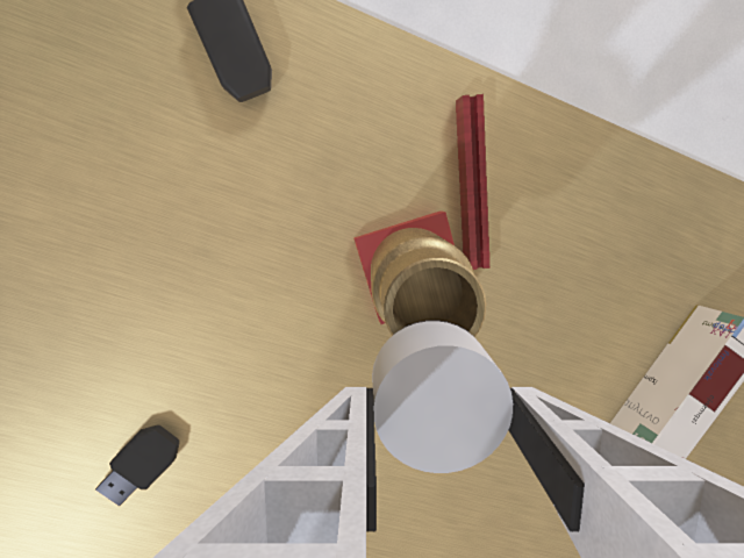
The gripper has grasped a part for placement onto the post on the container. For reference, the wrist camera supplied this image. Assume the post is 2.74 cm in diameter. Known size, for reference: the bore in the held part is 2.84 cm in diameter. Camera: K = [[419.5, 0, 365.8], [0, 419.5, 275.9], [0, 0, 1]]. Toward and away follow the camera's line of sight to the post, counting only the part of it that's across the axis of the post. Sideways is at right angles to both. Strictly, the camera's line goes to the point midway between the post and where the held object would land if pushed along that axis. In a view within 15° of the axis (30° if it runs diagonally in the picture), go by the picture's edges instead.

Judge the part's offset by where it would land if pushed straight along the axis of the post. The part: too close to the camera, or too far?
Too far
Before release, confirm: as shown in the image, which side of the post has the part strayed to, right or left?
Left
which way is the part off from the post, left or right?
left
